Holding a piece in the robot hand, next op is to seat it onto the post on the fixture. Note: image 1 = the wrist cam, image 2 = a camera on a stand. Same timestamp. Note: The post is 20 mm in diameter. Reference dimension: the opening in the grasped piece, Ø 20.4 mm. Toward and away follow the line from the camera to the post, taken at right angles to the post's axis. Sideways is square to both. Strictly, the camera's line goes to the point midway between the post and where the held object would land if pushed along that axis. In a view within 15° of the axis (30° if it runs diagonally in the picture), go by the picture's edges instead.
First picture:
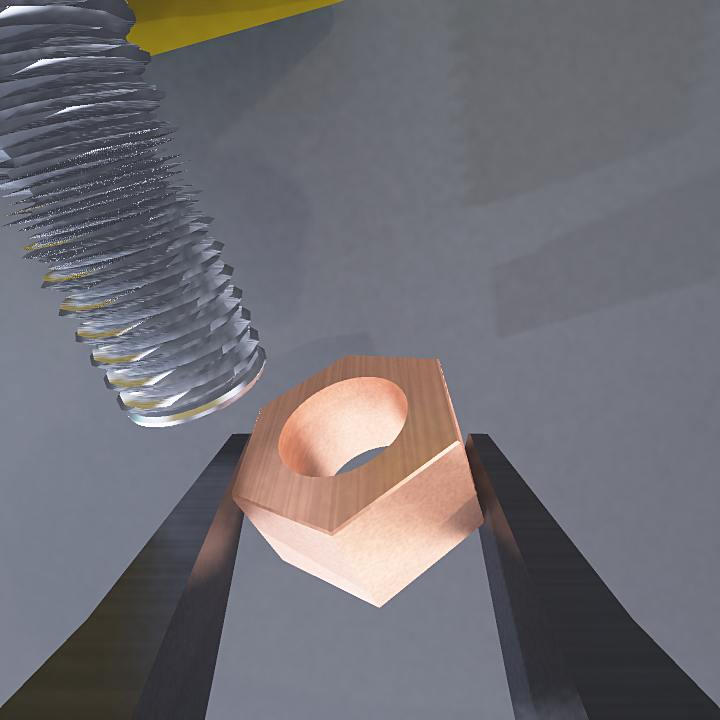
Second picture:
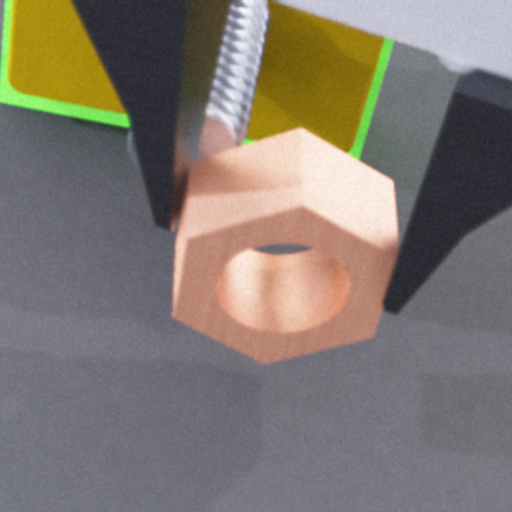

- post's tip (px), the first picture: (200, 383)
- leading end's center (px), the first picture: (341, 420)
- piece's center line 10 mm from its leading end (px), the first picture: (363, 464)
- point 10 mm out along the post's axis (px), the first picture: (227, 436)
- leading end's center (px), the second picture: (281, 212)
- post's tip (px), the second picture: (183, 149)
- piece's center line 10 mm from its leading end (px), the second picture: (282, 256)
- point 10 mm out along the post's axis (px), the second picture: (173, 188)
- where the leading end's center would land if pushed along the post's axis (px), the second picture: (288, 170)
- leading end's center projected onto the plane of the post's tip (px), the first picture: (323, 362)

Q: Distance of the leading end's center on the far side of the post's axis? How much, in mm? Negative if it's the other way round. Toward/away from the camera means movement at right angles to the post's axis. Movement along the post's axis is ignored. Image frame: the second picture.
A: 0.1

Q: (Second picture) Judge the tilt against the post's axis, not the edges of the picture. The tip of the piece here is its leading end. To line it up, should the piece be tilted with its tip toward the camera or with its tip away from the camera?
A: Tilt it 2° with its tip away from the camera.

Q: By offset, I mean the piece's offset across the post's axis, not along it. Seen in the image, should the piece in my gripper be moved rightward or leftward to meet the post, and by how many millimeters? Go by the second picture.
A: Leftward, 17.9 mm

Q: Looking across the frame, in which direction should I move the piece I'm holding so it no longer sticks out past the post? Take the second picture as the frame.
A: To the left.

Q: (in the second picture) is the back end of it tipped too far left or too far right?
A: right

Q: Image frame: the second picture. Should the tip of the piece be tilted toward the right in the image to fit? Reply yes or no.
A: yes

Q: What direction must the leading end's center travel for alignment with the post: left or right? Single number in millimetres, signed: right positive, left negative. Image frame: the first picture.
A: -16.4
